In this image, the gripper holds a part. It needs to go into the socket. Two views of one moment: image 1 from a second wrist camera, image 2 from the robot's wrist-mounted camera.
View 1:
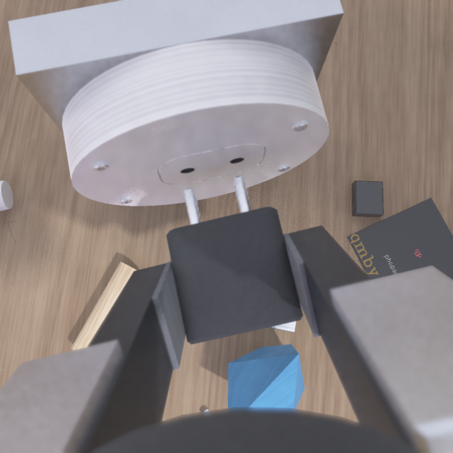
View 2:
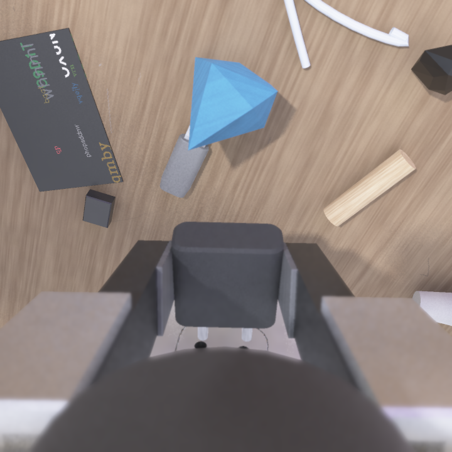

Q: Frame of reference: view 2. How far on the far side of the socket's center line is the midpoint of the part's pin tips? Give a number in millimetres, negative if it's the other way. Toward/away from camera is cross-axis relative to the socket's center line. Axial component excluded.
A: -0.1
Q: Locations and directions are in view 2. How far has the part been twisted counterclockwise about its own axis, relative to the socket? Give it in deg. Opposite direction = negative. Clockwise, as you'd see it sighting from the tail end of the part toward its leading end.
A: 6.4
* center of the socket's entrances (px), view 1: [212, 165]
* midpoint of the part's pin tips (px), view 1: [213, 183]
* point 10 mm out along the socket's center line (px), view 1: [217, 190]
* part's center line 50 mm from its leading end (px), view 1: [242, 316]
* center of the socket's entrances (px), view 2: [221, 348]
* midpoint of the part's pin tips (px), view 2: [224, 338]
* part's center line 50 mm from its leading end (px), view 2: [227, 246]
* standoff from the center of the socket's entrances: 6.9 mm
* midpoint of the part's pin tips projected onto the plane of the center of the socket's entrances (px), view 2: [224, 348]
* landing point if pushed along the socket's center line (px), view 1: [209, 166]
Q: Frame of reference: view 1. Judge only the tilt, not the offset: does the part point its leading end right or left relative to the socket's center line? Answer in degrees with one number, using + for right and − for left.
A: 0.0
